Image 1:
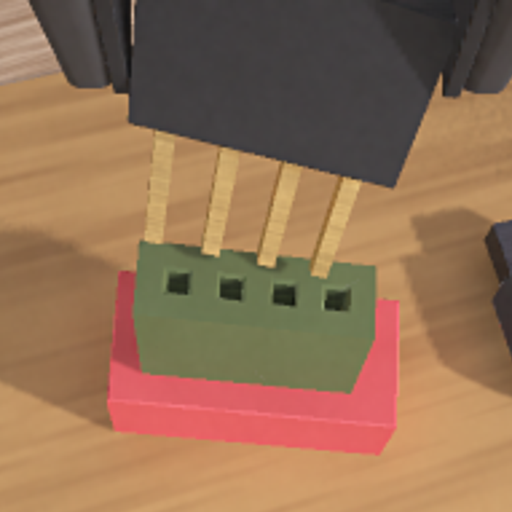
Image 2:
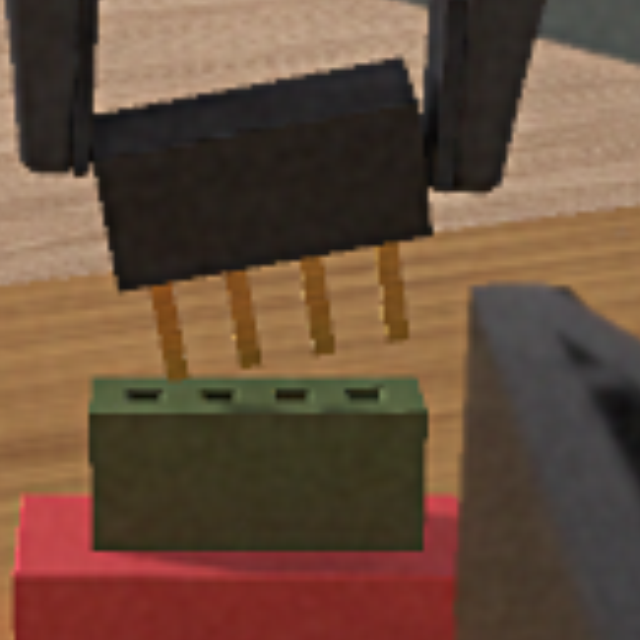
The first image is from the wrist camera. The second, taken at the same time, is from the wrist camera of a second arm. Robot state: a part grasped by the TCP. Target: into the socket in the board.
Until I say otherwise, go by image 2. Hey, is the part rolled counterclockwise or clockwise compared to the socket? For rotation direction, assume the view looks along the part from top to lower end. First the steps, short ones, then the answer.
Across its lower end, its midline runs from (166, 376) to (408, 333)
Matched to the socket, that would run from (166, 371) to (409, 337)
So it's rolled about 4° counterclockwise
So: counterclockwise

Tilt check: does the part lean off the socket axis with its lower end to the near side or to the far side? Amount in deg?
20° to the far side

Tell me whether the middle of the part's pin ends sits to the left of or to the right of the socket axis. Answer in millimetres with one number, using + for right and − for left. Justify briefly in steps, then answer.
Lower end at (286, 354), socket at (255, 394)
Gap along the axis ≈ 5.0 mm
Pushed straight in, it lands at (286, 398)
Its miss has a component of 31.1 px right
Scale that way ≈ 9.21 px/mm
Offset = 31.1 / 9.21 = 3.4 mm
So: 3.4

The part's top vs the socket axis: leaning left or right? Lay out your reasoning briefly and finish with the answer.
Lower end at (286, 354)
30 mm back along its center line: (250, 123)
If it were straight, that would be at (289, 83)
The difference has a component of 38.6 px left
At about 9.74 px/mm, that's 38.6 / 9.74 = 4.0 mm
Its top leans asin(4.0 / 30) = 8° that way, so its lower end points right
So: left
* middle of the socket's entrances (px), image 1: (257, 289)
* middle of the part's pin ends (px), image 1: (238, 254)
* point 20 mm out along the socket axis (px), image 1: (271, 178)
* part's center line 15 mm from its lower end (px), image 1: (264, 139)
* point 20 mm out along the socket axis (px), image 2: (256, 218)
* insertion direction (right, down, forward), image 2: [0.03, 0.95, 0.30]
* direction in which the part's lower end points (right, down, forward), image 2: [0.20, 0.79, 0.58]
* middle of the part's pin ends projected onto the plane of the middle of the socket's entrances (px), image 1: (236, 278)

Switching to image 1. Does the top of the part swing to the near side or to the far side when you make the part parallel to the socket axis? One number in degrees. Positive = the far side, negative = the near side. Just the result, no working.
-19
